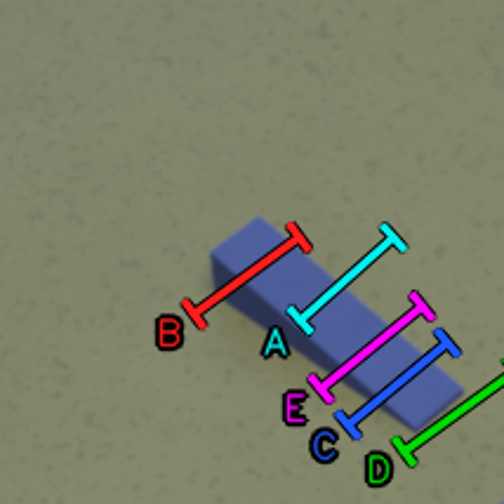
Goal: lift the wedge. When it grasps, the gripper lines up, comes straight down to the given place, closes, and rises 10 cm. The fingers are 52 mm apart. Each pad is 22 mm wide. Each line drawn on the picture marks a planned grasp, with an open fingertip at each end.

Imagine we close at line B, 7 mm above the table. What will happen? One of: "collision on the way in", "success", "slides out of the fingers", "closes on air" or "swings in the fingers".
success
